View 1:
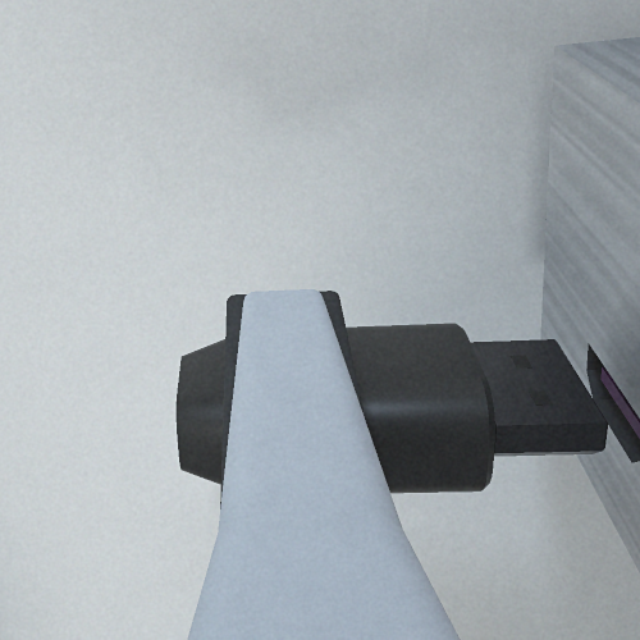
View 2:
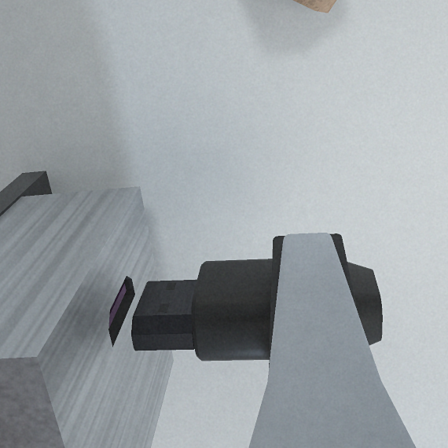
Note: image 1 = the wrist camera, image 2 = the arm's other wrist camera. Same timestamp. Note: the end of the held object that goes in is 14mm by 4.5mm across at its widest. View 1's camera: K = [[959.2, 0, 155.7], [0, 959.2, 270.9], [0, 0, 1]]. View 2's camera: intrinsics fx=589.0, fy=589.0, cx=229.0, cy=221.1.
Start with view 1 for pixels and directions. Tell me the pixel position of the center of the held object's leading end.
(579,400)
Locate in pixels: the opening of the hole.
(613,406)
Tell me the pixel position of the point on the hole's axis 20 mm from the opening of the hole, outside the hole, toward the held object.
(380,419)
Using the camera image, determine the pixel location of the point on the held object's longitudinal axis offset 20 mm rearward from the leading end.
(347,406)
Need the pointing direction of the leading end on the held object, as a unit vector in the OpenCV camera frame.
[0.99, -0.04, -0.11]
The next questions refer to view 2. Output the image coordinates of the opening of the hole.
(121,305)
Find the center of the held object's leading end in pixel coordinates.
(141,310)
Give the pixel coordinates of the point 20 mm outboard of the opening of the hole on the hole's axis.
(252,297)
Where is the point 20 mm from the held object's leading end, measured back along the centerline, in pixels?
(273,306)
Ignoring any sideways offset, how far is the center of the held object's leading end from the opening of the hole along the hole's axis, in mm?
3.0 mm
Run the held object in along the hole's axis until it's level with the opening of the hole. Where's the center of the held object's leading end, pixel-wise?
(122,311)
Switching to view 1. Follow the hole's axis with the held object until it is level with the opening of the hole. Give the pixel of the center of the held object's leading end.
(614,398)
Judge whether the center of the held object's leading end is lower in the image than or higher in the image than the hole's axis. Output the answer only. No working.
Higher
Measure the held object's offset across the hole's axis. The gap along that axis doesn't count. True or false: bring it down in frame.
True
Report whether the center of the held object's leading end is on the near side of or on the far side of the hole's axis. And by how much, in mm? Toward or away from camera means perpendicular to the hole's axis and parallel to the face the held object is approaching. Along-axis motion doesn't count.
0.7 mm to the near side
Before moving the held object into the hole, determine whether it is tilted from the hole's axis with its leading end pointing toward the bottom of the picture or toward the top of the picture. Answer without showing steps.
Down
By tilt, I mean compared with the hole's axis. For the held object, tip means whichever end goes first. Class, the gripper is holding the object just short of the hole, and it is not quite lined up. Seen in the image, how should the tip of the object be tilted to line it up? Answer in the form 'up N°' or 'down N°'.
up 2°
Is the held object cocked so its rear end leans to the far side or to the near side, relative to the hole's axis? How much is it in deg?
1° to the near side
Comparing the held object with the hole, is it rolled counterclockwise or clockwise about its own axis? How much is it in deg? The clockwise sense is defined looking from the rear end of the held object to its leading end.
0°
